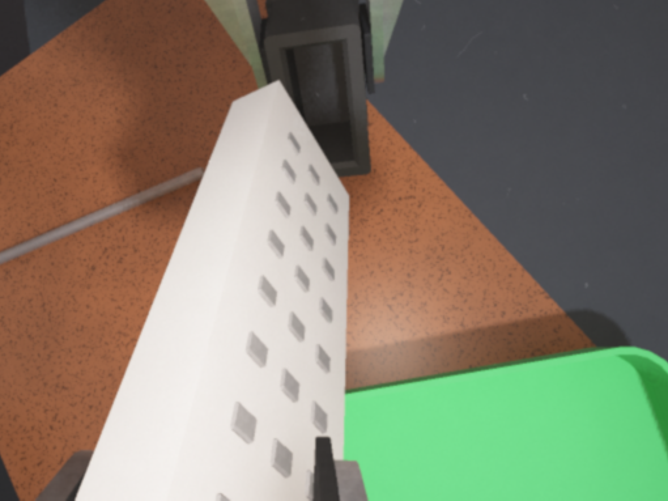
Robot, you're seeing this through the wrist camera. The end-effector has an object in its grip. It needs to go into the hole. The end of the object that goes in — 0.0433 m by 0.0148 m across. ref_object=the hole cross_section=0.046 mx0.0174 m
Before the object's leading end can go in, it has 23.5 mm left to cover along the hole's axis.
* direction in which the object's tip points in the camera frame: [0.10, -0.61, 0.79]
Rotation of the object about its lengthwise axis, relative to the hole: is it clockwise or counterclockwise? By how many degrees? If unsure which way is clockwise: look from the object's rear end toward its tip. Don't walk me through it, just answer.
counterclockwise, 20 deg
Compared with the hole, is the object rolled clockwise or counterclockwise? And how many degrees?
counterclockwise, 20 deg
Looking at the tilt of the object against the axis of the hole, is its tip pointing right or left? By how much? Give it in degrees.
right, 4 deg
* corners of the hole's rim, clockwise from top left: (284, 52), (342, 44), (354, 163), (306, 168)
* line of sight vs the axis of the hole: 33 deg
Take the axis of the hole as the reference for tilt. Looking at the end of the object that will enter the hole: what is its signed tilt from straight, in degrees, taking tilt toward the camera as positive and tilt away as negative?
-3°
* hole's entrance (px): (322, 112)
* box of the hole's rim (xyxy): [284, 44, 354, 168]
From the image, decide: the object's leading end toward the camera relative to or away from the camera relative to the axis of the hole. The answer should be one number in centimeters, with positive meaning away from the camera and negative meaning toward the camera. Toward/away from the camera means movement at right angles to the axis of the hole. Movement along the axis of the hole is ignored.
-0.23
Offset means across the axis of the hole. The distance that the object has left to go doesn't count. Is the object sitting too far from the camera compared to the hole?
No
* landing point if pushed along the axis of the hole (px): (295, 106)
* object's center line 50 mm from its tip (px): (272, 277)
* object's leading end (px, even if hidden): (294, 149)
